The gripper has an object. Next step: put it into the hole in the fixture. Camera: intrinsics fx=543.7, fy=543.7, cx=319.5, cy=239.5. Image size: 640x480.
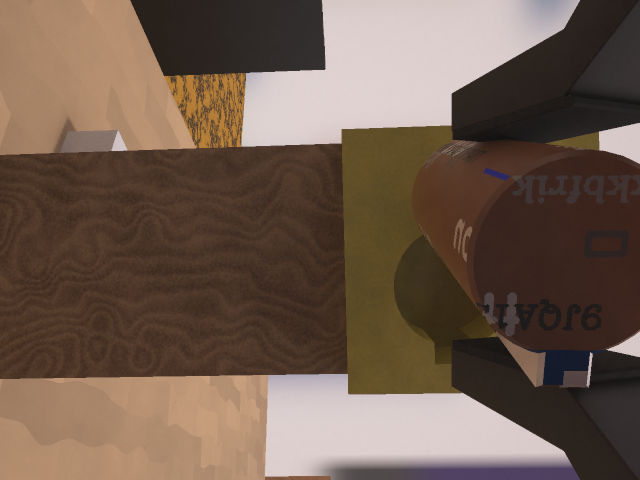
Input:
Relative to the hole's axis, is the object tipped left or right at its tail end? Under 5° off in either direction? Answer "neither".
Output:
neither
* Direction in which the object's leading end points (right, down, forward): [0.03, -0.22, 0.98]

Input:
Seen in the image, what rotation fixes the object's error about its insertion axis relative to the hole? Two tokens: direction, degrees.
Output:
anticlockwise 2
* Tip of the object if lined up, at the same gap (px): [470, 293]
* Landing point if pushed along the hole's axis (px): [456, 202]
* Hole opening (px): [454, 286]

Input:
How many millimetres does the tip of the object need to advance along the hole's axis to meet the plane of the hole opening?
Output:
Hard to tell when looking along the axis: roughly 8 to 21 mm. A look from the side would settle it.
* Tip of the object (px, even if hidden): [472, 197]
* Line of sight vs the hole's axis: 12°

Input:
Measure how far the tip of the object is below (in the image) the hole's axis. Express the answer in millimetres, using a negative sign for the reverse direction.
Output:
-18

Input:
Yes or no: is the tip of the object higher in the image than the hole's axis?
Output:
Yes

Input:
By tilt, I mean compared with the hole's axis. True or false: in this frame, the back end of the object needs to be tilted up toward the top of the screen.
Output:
True

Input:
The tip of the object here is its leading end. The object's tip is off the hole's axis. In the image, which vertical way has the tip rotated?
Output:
Up
